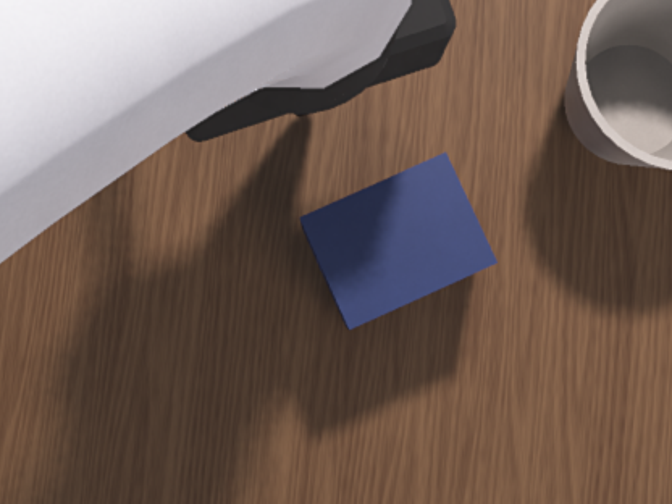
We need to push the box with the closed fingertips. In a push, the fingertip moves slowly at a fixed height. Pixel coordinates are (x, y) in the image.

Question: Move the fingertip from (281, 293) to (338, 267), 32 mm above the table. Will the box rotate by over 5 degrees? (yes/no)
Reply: no
